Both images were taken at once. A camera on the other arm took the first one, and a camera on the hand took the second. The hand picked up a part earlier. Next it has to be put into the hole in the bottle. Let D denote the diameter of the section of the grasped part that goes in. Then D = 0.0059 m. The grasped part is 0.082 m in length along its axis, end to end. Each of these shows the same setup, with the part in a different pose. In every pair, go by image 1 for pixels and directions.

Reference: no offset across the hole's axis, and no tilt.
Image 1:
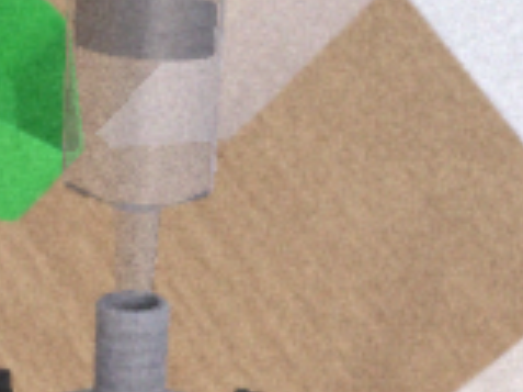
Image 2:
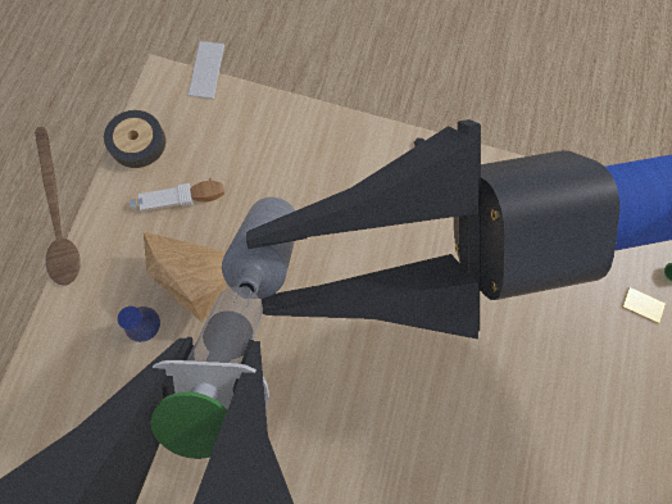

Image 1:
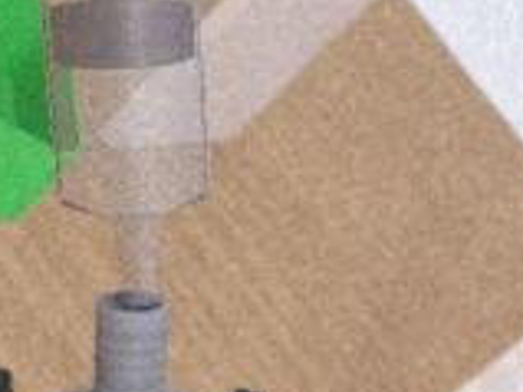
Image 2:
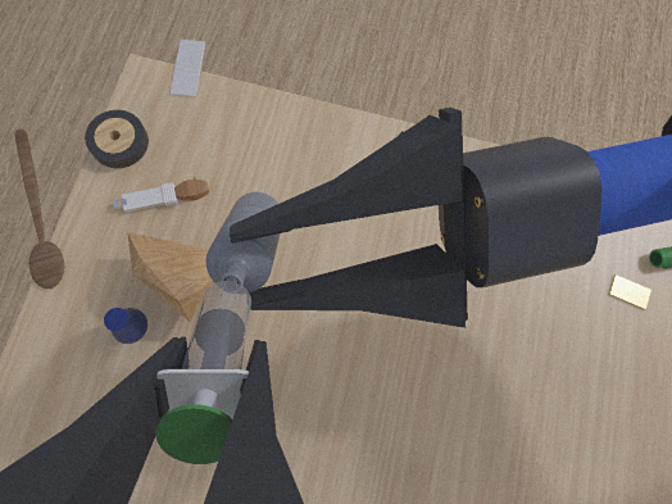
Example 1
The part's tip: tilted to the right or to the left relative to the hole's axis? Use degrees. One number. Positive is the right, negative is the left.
6
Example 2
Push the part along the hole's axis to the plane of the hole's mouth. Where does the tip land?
(142, 304)

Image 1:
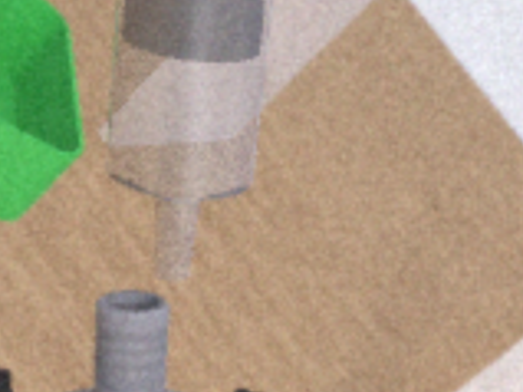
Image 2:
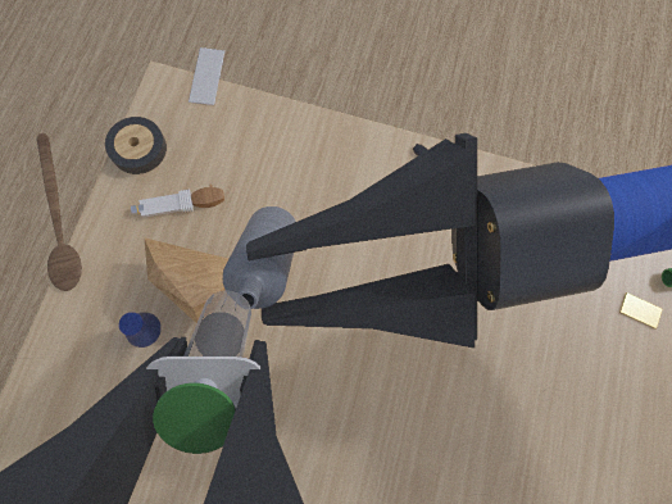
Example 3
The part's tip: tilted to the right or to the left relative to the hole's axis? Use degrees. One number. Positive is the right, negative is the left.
-2
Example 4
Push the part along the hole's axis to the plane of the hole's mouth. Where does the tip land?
(169, 291)

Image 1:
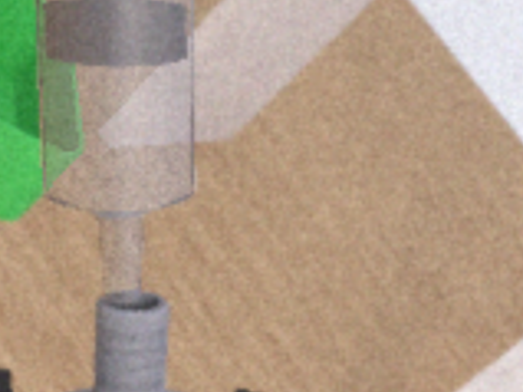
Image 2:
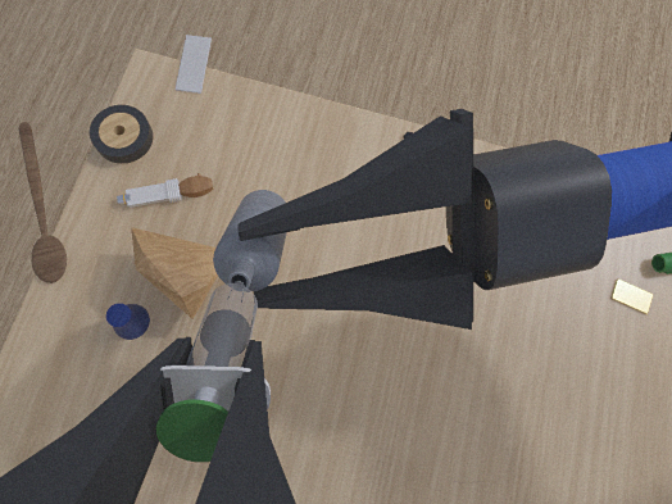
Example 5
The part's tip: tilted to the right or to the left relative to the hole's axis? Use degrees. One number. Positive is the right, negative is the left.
3
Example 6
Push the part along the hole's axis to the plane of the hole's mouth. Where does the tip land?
(122, 299)
